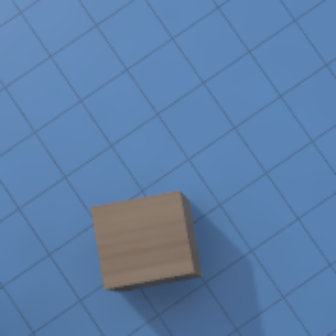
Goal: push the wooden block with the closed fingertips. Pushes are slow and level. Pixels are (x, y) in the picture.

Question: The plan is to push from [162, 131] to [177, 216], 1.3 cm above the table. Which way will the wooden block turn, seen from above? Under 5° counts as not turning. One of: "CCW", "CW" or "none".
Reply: CW
